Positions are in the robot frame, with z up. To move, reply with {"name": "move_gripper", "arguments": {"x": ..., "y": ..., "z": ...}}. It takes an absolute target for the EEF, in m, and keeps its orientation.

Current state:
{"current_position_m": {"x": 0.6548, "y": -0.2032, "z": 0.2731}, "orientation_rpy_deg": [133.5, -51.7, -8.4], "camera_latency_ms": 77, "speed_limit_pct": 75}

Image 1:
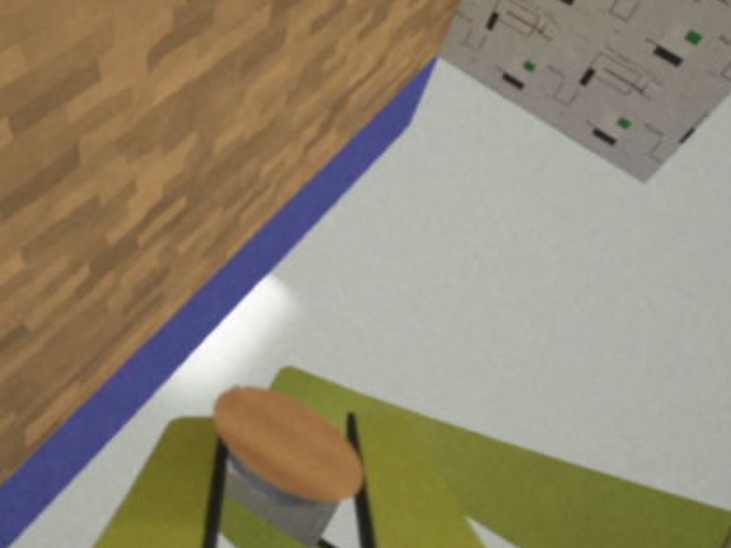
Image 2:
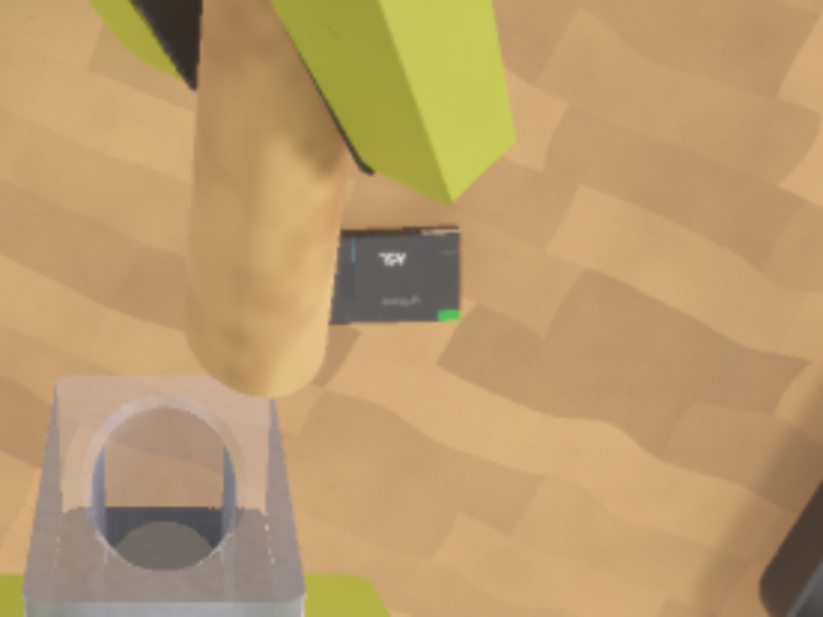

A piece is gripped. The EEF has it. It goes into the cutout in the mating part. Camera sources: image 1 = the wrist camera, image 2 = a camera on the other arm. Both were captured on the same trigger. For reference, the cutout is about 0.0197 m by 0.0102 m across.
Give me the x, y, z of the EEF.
{"x": 0.6548, "y": -0.2032, "z": 0.2731}

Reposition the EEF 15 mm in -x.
{"name": "move_gripper", "arguments": {"x": 0.6398, "y": -0.2032, "z": 0.2731}}
